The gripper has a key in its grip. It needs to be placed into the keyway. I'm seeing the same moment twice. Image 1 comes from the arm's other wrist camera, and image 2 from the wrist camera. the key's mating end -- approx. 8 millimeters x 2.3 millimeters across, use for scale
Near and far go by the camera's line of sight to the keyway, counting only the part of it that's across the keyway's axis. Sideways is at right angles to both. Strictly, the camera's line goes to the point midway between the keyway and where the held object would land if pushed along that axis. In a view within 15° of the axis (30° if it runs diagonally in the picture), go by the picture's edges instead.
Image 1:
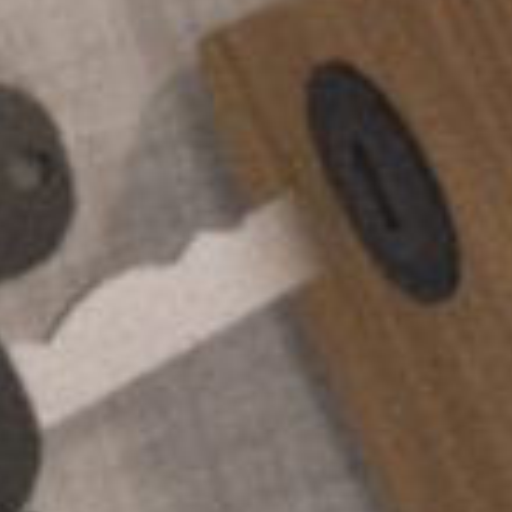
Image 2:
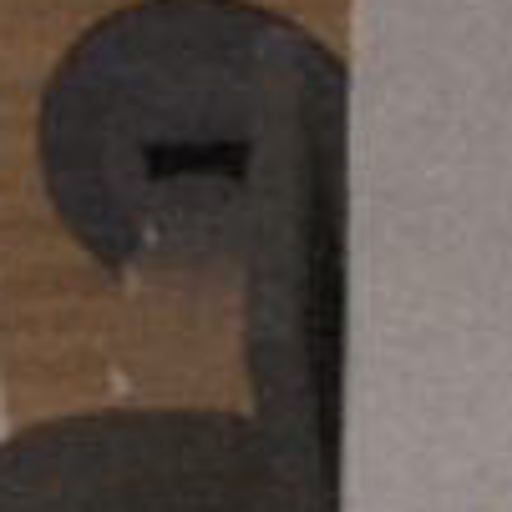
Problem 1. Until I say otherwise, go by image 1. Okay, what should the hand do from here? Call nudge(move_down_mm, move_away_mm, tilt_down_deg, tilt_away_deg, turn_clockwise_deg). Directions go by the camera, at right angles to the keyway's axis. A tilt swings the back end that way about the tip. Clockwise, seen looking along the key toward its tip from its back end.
nudge(0.0, -0.1, 0, 0, 0)
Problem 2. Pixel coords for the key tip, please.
(335, 206)
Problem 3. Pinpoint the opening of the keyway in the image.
(374, 185)
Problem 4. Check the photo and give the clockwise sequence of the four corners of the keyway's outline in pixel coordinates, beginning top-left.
(348, 140), (359, 138), (401, 231), (389, 231)
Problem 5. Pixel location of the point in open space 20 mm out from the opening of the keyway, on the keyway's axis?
(165, 299)
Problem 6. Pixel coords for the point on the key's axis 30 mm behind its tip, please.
(7, 387)
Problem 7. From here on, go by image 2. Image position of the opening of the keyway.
(207, 161)
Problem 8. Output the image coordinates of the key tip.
(202, 189)
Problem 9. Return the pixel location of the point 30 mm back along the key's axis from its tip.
(155, 442)
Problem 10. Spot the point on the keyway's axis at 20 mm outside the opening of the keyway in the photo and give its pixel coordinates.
(177, 313)
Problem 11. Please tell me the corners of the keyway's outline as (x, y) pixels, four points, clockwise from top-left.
(140, 142), (270, 140), (273, 179), (145, 180)
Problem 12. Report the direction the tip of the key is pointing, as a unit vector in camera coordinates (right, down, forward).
[-0.05, -0.65, 0.76]
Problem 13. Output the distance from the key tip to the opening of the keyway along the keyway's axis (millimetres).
3.8 mm
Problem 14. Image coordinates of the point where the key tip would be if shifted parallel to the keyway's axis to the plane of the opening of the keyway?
(207, 162)
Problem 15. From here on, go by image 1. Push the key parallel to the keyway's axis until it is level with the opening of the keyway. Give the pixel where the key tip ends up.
(374, 185)
